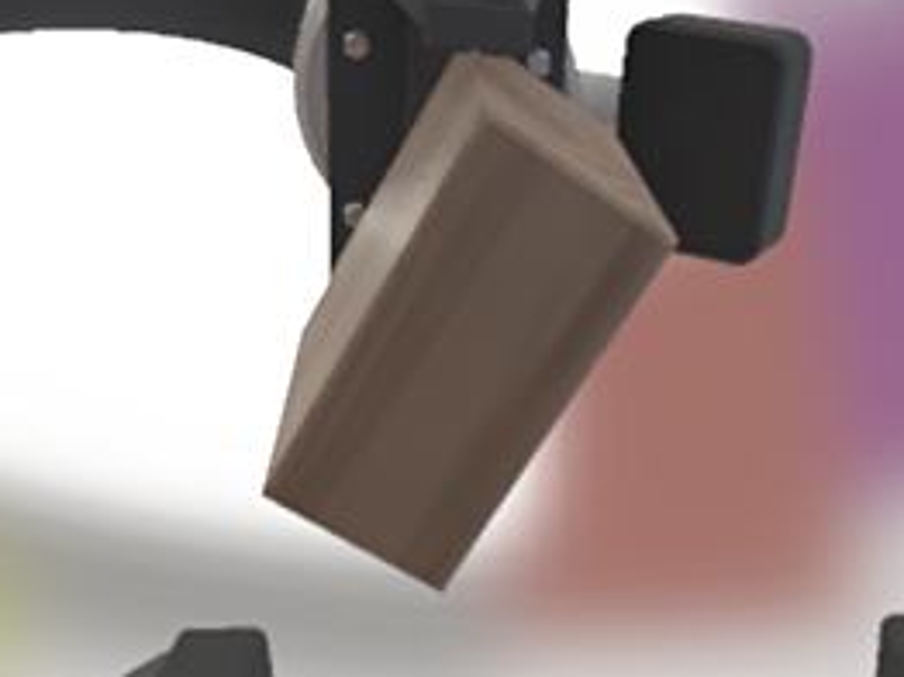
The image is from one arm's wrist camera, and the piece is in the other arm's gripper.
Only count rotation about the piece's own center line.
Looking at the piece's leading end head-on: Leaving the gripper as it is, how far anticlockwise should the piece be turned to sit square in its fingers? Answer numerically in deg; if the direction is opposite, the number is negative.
28

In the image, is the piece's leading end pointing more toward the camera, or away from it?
toward

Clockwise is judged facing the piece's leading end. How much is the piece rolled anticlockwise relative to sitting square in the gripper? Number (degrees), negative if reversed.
-28

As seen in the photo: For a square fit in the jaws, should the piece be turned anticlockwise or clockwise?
anticlockwise
